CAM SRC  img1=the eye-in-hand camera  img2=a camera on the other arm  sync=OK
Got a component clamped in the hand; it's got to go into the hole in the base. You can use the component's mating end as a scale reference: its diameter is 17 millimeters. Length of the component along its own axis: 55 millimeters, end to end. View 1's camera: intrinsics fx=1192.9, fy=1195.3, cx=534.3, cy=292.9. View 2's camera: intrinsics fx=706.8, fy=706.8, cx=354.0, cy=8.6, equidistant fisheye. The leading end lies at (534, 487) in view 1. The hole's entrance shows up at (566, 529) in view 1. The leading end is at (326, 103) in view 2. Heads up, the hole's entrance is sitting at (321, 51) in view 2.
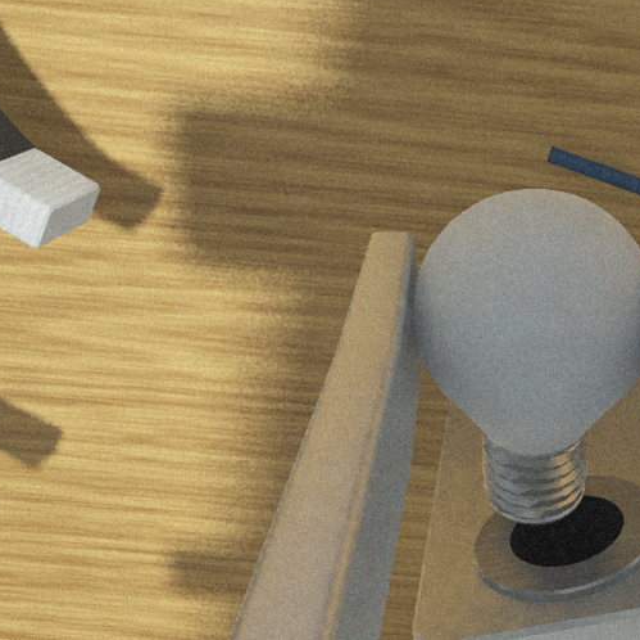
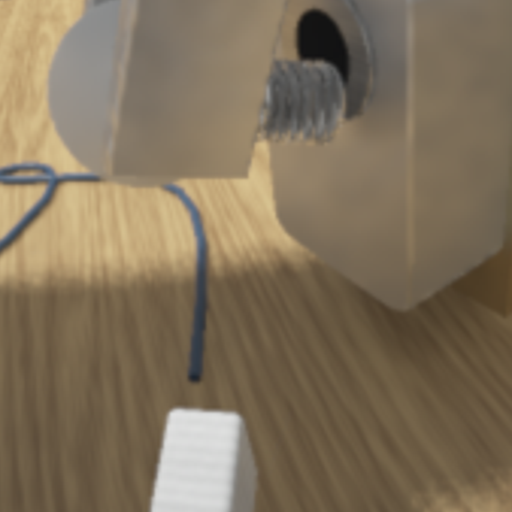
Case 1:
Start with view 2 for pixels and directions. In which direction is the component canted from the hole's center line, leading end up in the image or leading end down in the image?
Down
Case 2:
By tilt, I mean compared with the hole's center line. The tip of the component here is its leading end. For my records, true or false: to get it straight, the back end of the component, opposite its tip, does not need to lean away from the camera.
True
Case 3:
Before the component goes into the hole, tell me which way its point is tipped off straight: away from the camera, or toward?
Toward
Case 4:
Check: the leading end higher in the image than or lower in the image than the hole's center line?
Lower
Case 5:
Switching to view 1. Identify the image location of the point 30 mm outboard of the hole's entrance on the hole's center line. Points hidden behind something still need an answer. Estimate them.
(522, 363)
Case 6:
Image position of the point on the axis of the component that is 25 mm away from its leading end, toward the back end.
(534, 376)
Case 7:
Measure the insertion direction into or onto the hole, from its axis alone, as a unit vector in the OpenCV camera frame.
[0.23, 0.89, 0.39]
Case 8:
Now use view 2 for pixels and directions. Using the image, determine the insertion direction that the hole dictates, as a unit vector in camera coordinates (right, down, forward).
[0.76, -0.21, 0.61]
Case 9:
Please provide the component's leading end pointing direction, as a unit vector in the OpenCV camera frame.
[0.86, 0.11, 0.49]
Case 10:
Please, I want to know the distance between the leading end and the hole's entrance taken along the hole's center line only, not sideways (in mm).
3
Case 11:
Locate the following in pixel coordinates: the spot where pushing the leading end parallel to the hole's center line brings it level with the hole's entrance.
(337, 99)
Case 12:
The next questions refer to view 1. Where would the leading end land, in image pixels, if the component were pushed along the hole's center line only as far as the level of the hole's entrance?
(538, 501)
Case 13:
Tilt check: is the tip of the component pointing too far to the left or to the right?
left
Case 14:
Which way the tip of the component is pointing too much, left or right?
It points too much to the left.
